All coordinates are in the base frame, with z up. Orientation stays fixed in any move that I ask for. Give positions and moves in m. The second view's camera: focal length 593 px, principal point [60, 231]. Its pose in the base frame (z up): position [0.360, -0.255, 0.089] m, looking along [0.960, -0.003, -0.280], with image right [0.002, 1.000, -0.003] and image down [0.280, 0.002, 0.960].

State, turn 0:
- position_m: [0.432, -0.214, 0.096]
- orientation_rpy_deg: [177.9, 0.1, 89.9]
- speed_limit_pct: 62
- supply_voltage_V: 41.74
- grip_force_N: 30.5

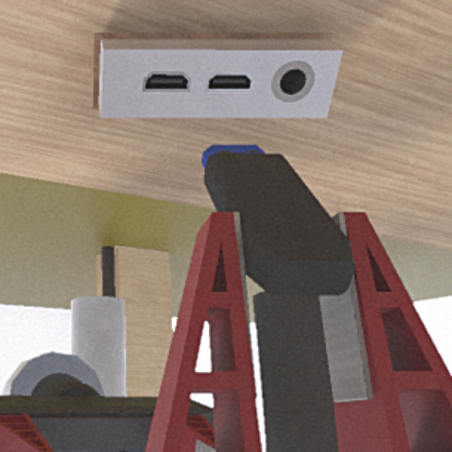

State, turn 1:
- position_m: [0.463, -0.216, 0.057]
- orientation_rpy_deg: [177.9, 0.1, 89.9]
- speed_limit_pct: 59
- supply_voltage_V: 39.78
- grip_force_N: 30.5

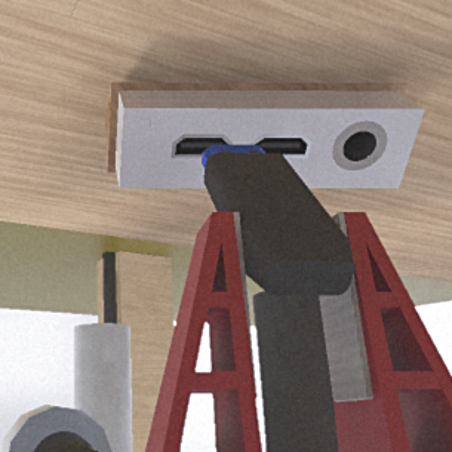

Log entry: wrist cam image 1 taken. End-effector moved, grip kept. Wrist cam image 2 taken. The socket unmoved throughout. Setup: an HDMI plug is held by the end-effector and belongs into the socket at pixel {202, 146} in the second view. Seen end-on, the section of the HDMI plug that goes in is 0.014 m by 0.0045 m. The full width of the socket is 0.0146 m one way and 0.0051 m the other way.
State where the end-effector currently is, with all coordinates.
[0.463, -0.216, 0.057]
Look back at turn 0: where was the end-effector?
[0.432, -0.214, 0.096]
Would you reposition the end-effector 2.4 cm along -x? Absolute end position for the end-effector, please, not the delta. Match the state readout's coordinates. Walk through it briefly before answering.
Now at [0.463, -0.216, 0.057]
Move by [-0.024, 0.000, 0.000]
x: 0.463 - 0.024 = 0.439
y: -0.216 + 0.000 = -0.216
z: 0.057 + 0.000 = 0.057
Final answer: [0.439, -0.216, 0.057]
